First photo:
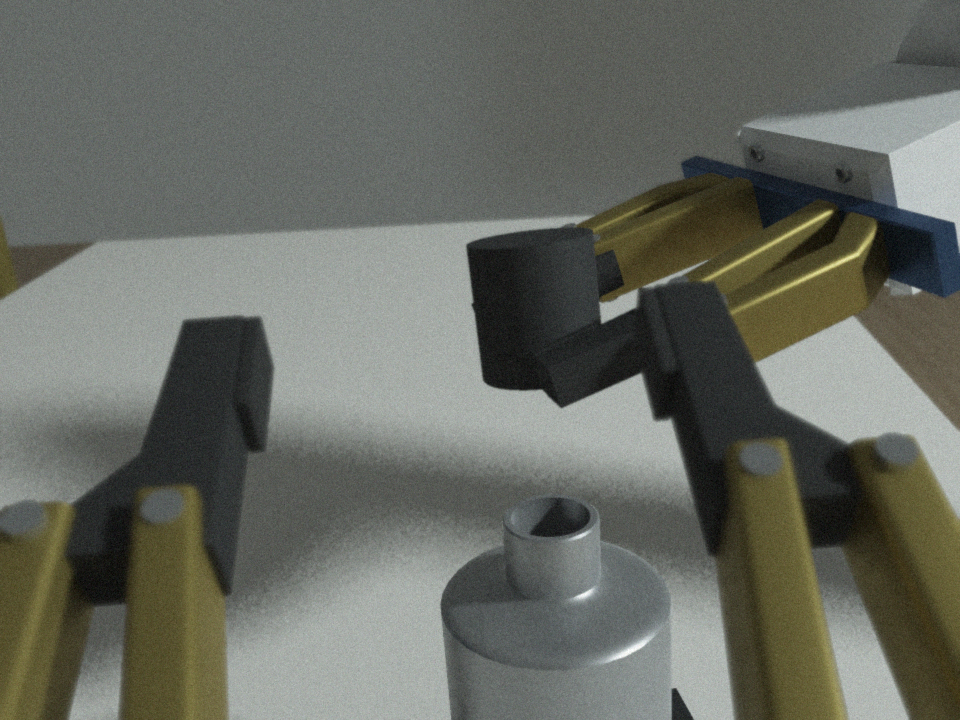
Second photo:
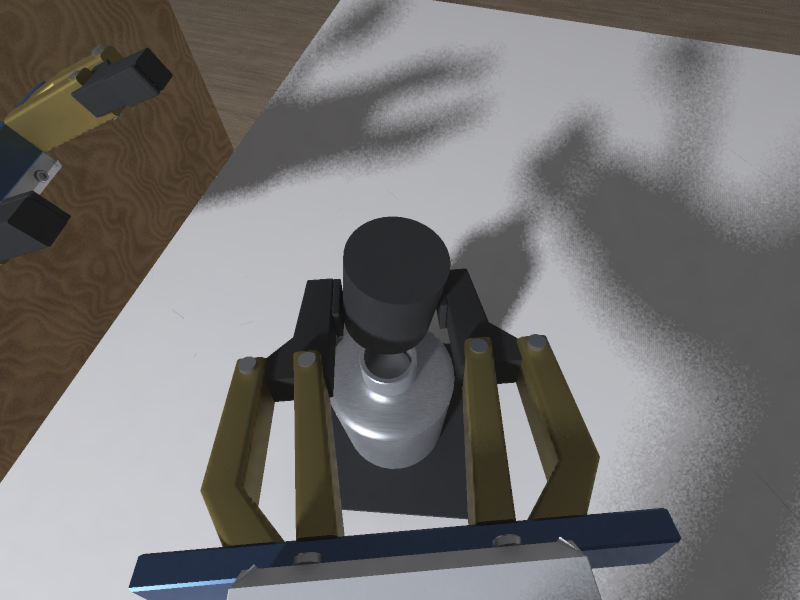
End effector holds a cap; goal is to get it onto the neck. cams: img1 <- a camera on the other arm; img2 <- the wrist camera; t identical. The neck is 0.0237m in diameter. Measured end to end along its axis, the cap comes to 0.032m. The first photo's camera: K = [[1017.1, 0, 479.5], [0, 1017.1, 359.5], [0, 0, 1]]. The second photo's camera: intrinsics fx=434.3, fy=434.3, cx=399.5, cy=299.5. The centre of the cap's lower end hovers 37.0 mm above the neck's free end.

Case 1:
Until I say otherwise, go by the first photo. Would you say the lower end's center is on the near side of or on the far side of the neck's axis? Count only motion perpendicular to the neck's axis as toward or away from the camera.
far side
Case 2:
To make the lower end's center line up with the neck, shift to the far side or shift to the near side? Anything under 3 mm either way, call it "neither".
neither
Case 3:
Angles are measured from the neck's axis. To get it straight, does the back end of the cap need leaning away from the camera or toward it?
Toward the camera
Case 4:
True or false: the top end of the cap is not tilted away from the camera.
False
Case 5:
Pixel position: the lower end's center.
(544, 373)
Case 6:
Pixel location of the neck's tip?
(550, 516)
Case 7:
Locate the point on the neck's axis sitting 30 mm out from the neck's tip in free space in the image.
(545, 403)
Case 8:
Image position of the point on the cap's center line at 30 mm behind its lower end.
(530, 245)
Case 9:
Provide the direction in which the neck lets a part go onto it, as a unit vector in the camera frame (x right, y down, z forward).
[0.07, 0.93, 0.35]
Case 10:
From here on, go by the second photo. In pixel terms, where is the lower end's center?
(387, 314)
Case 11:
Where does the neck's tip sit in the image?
(388, 355)
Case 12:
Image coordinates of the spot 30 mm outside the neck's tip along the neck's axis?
(384, 322)
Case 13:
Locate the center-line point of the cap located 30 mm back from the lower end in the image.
(396, 261)
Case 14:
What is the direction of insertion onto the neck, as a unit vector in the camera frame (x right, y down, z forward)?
[0.02, 0.49, 0.87]
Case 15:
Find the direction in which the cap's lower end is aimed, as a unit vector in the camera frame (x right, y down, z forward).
[-0.11, 0.50, 0.86]
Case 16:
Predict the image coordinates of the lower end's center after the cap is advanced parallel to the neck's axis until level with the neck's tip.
(390, 356)
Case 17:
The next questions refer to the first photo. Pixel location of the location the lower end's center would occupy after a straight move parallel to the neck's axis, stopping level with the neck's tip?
(550, 513)
